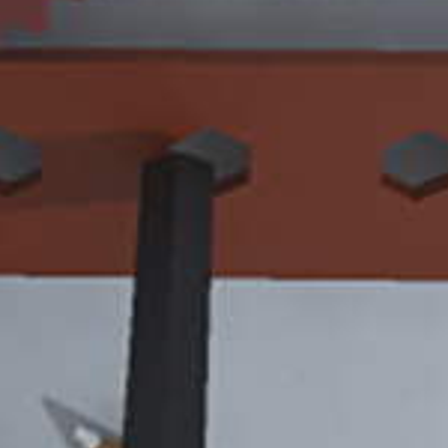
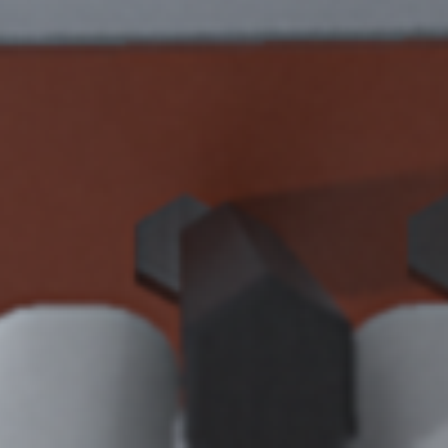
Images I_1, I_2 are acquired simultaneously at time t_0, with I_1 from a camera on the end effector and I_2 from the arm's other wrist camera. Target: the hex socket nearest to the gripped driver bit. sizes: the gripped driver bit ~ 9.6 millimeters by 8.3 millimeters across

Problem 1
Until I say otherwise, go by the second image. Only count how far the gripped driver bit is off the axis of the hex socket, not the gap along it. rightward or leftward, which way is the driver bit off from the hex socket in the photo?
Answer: rightward
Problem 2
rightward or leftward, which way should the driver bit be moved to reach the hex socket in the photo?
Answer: leftward
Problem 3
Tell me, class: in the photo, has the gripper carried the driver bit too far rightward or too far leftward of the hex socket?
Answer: It has carried it too far rightward.
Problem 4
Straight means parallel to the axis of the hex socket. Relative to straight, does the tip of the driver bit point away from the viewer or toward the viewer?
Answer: away
